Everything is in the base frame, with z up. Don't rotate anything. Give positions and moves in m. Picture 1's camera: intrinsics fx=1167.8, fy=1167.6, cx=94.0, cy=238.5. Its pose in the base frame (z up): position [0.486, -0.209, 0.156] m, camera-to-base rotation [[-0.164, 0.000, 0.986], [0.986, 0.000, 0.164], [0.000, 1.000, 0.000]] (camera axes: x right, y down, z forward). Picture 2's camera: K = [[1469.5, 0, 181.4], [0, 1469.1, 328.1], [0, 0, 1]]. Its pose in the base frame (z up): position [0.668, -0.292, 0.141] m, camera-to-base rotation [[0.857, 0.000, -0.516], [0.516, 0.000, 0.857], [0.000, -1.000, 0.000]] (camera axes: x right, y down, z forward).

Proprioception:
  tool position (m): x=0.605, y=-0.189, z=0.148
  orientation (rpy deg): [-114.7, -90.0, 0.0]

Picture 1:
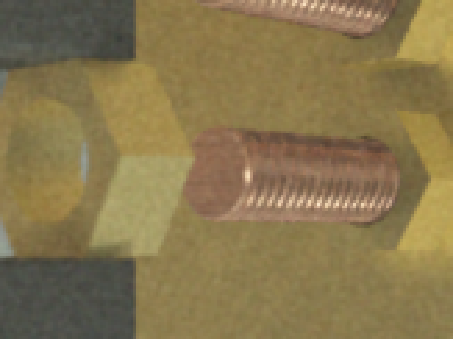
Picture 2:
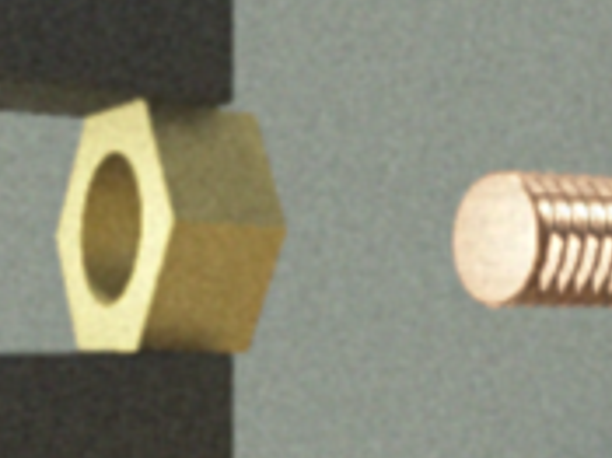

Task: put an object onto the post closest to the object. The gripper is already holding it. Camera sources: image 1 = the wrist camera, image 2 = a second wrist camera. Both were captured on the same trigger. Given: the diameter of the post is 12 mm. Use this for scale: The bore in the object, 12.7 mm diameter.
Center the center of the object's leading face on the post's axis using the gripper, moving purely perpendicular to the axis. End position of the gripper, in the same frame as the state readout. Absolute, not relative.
x=0.611, y=-0.193, z=0.148
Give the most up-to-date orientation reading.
[-114.7, -90.0, 0.0]
